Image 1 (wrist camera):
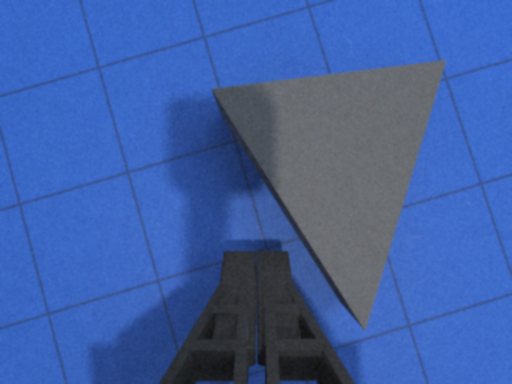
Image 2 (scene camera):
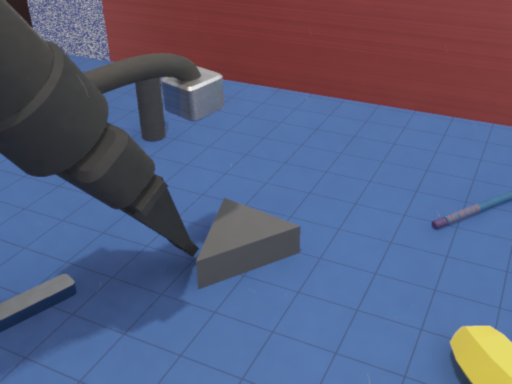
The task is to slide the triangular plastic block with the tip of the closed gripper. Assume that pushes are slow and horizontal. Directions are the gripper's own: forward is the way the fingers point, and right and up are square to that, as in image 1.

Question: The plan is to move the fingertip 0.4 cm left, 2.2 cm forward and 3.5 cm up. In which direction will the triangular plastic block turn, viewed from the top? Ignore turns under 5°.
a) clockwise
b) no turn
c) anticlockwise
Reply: a

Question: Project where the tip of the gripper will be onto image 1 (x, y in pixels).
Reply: (243, 133)

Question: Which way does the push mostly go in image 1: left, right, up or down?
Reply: up

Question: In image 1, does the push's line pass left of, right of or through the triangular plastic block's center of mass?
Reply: Left of it

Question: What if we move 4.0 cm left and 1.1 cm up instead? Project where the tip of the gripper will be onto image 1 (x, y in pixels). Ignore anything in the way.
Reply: (126, 233)
